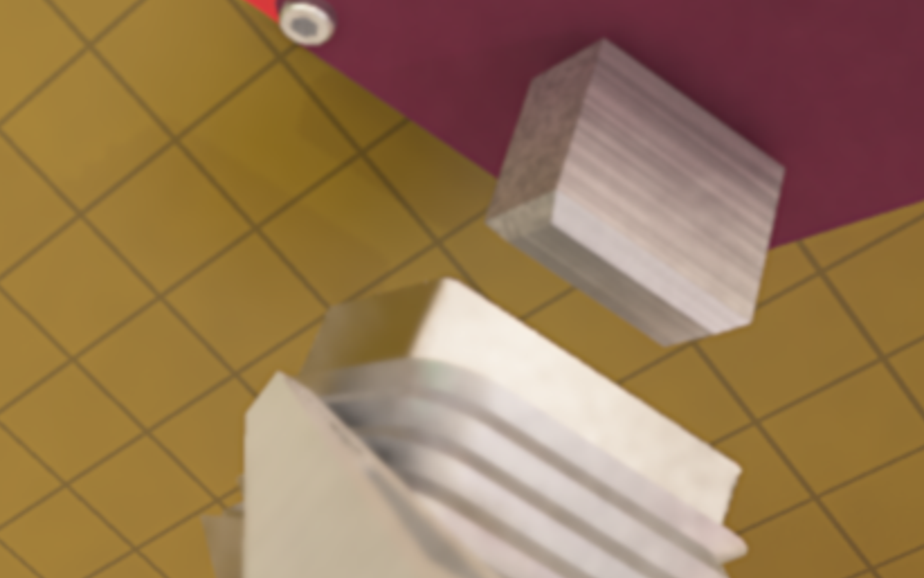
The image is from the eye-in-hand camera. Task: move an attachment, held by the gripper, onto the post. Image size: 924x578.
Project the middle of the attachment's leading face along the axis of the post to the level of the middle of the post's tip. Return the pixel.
x=552, y=289

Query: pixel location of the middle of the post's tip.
x=610, y=287

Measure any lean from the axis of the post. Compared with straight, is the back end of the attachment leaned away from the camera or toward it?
Away from the camera

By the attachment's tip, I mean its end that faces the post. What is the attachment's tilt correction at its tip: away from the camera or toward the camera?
The tip needs 6° away from the camera.

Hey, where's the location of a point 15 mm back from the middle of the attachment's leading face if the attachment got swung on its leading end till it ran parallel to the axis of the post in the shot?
x=484, y=515

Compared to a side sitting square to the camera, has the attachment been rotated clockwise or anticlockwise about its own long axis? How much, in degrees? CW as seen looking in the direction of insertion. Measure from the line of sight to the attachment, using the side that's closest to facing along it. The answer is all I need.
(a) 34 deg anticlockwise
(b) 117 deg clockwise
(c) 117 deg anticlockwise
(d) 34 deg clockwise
d

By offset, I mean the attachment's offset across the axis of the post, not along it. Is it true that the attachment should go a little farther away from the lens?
No

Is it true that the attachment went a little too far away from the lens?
Yes

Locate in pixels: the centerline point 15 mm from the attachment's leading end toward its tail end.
x=470, y=516

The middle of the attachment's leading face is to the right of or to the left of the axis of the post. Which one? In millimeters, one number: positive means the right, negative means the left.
-5.1

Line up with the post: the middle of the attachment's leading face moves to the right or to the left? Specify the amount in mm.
Right, 5.1 mm

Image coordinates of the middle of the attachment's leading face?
x=524, y=383

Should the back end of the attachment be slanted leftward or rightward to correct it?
It should be slanted rightward.

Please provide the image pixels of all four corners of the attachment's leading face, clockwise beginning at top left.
x=324, y=306, x=449, y=273, x=749, y=470, x=583, y=470
